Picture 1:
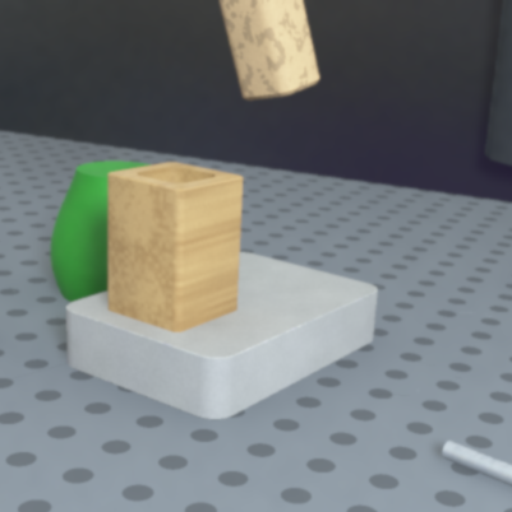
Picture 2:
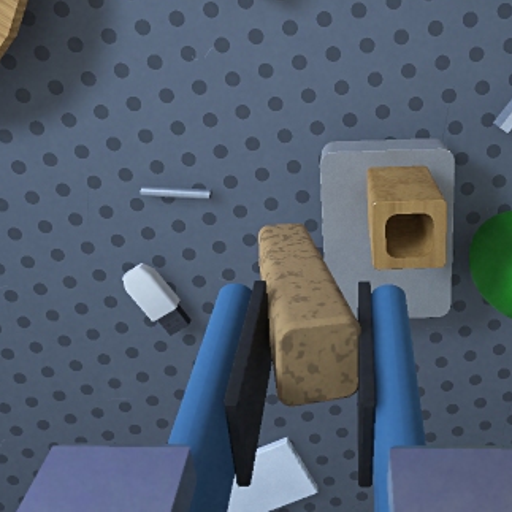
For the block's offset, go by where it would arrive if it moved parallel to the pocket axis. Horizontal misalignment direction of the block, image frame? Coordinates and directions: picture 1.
right
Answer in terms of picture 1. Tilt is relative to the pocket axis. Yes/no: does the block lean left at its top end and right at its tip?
yes
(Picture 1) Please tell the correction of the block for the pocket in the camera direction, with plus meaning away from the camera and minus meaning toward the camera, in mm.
+36.1 mm
